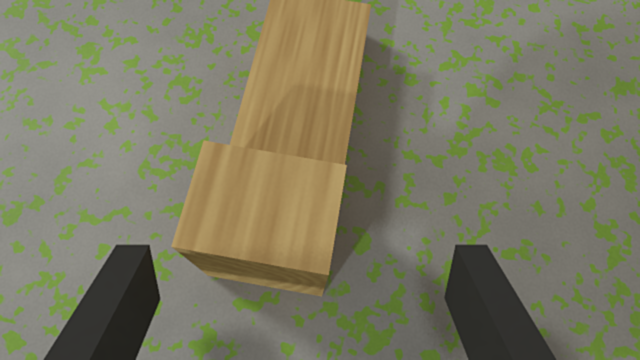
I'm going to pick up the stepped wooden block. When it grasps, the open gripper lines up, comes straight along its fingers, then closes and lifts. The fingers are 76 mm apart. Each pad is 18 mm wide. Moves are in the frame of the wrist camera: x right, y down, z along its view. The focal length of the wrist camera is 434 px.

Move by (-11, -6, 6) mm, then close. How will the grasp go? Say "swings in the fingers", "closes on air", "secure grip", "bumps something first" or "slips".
secure grip

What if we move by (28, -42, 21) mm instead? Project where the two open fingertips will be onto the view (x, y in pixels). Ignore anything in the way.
(274, 117) and (517, 120)

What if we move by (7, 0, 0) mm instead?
(183, 268) and (473, 268)

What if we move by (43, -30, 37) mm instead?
(323, 160) and (541, 161)
